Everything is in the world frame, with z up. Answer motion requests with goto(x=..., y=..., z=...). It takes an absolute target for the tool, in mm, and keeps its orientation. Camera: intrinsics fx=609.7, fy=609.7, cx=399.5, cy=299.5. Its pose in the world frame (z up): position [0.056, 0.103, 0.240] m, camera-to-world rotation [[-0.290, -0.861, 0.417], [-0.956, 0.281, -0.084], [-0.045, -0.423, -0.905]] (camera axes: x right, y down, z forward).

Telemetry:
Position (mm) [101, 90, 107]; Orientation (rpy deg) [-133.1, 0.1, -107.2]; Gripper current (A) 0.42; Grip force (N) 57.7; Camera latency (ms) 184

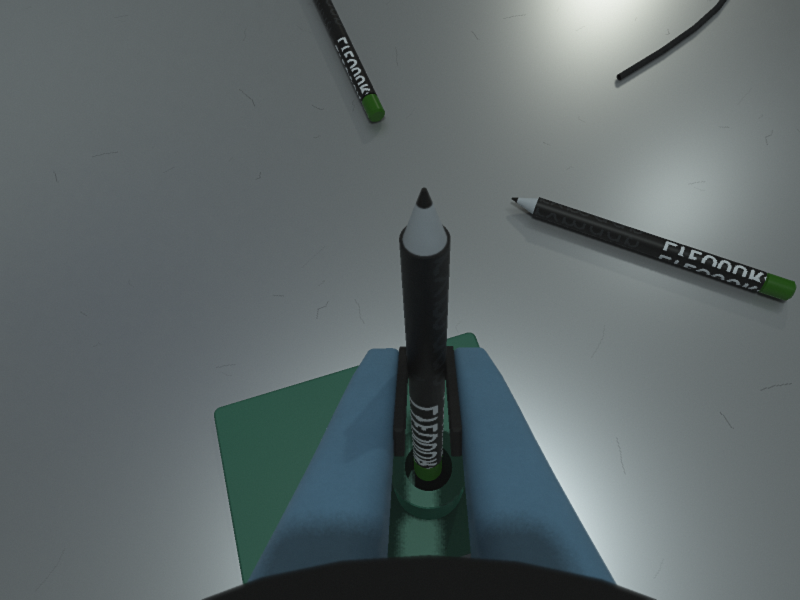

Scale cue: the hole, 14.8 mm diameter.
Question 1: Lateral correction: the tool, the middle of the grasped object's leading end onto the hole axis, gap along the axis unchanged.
goto(x=102, y=90, z=107)

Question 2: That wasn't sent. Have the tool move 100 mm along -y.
goto(x=101, y=-10, z=107)
